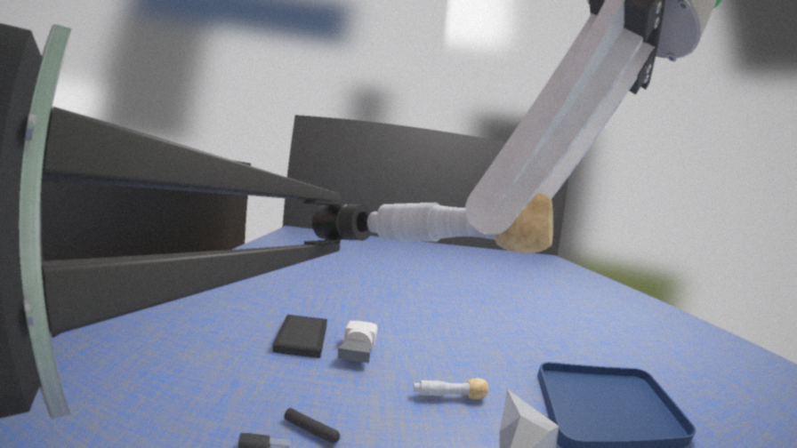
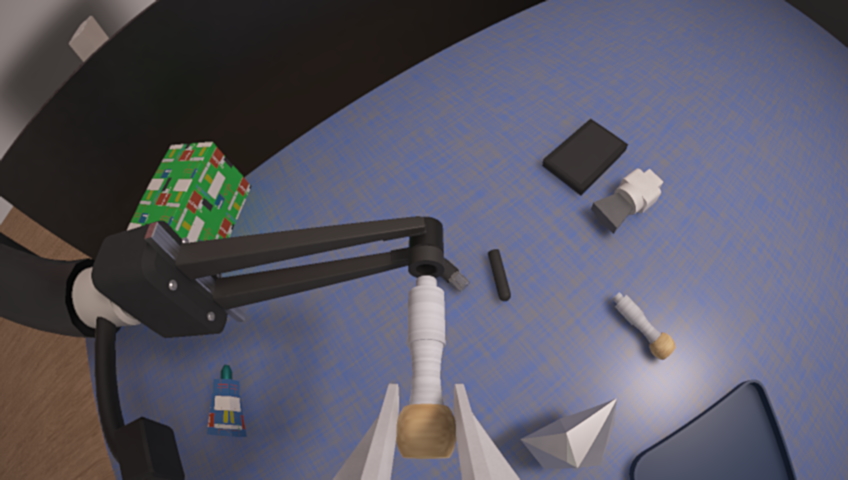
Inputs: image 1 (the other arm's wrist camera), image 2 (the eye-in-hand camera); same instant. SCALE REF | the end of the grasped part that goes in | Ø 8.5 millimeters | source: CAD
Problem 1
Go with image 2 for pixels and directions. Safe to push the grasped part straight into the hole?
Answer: Yes. It's lined up and straight, so push it straight in.
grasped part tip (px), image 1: (373, 222)
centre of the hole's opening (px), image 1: (363, 222)
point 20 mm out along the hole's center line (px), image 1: (403, 222)
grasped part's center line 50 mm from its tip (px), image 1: (491, 222)
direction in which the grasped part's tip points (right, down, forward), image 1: [-0.86, 0.00, 0.51]
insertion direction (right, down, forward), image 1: [-0.86, 0.00, 0.51]
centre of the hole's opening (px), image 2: (426, 270)
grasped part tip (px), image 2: (426, 280)
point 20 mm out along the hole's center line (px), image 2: (426, 312)
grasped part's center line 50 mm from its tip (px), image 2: (426, 400)
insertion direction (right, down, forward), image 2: [0.00, -0.79, 0.61]
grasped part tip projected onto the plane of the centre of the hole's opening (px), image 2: (426, 270)
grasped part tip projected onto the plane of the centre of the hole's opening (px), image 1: (363, 222)
